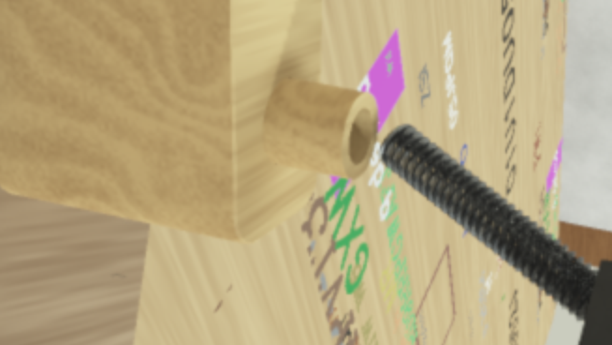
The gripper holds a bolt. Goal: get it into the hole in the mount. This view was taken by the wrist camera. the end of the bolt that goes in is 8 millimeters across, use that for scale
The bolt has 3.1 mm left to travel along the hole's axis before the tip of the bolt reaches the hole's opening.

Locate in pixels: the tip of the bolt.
(395, 142)
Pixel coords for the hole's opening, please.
(360, 136)
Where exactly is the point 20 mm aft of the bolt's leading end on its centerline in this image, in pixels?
(486, 215)
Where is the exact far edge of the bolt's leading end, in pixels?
(406, 147)
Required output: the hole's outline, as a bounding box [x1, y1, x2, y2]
[348, 107, 372, 164]
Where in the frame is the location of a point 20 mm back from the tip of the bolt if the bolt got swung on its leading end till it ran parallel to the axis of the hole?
(515, 166)
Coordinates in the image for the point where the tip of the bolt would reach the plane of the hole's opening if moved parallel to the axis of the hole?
(377, 139)
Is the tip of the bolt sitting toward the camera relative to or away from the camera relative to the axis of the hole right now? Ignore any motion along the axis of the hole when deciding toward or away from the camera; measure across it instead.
away
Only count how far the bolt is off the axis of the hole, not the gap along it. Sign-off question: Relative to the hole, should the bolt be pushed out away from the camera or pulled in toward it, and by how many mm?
In toward the camera, 6.8 mm
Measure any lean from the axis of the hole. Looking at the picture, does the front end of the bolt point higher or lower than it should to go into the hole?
higher
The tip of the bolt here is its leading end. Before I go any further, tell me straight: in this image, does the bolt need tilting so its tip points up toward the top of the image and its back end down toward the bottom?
No
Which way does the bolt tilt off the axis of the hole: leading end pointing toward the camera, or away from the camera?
away
